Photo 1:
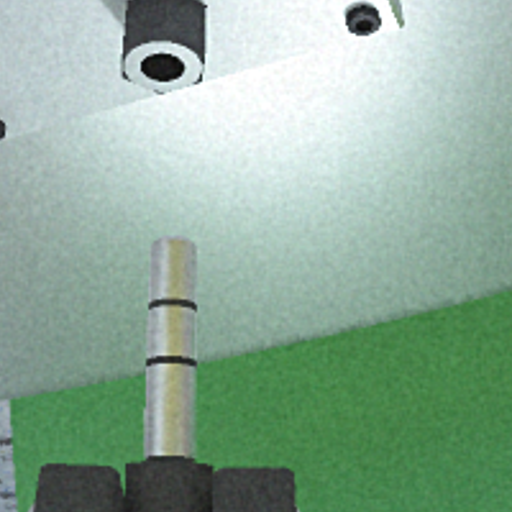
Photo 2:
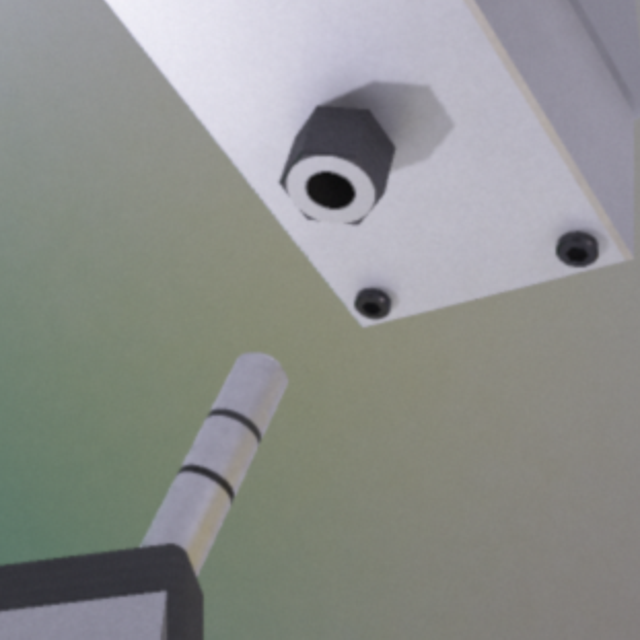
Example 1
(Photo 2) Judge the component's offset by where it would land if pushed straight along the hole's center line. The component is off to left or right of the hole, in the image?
Left
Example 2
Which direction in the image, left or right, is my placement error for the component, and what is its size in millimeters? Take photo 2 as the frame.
Left, 1.4 mm
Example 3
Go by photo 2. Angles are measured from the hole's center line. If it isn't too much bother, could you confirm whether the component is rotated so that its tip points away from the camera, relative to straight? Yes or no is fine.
No
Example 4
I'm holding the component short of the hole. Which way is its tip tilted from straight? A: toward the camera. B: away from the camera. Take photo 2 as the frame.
A
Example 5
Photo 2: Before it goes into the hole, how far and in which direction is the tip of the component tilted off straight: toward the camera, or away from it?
3.0° toward the camera
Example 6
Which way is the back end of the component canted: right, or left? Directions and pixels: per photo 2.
It's canted left.
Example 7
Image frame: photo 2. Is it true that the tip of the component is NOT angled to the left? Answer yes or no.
yes
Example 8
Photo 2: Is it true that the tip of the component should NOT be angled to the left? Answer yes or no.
no
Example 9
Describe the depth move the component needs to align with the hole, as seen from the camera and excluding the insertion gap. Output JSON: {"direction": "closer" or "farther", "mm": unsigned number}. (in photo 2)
{"direction": "closer", "mm": 3.3}
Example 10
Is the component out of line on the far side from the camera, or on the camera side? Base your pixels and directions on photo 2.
On the far side from the camera, 3.3 mm.
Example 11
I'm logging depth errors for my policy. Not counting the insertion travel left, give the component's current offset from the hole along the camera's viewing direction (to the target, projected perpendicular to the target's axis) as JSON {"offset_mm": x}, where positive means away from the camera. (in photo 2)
{"offset_mm": 3.3}
